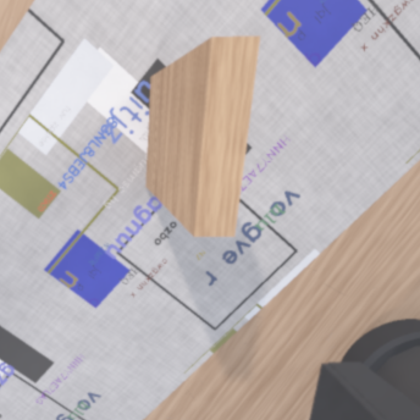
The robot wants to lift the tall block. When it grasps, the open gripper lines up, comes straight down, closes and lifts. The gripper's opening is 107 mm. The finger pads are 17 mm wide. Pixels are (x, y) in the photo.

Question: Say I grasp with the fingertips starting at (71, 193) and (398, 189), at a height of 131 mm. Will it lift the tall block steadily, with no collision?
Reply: No
